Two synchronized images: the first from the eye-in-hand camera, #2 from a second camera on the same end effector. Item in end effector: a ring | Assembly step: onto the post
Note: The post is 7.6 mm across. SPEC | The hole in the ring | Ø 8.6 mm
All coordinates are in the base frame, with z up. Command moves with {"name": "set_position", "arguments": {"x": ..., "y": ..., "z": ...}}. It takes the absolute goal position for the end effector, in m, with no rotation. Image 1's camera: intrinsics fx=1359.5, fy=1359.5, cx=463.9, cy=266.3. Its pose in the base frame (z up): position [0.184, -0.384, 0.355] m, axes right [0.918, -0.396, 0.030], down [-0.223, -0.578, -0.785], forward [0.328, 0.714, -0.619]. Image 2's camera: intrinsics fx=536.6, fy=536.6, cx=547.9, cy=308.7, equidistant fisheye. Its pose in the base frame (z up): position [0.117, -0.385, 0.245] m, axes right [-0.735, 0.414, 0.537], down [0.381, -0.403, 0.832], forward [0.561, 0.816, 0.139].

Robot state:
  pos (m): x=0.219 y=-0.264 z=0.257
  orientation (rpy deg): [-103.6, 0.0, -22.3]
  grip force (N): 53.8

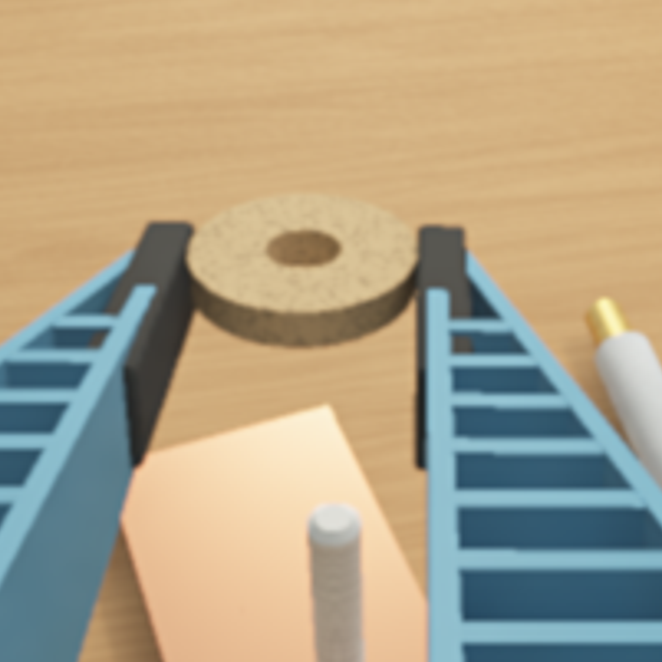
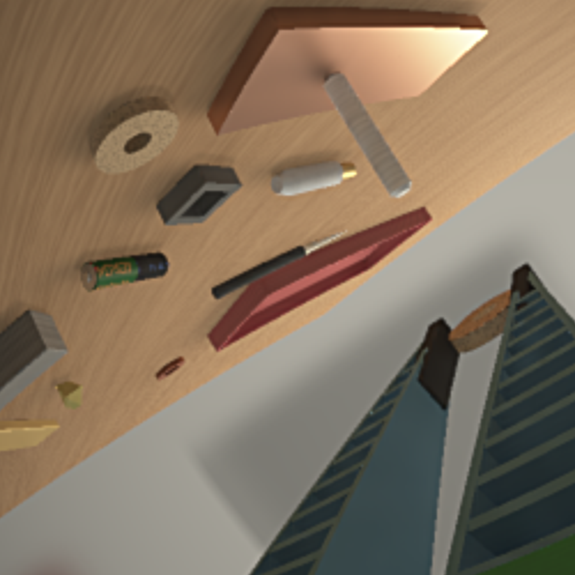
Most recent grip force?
53.8 N
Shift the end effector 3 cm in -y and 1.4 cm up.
{"name": "set_position", "arguments": {"x": 0.219, "y": -0.294, "z": 0.271}}
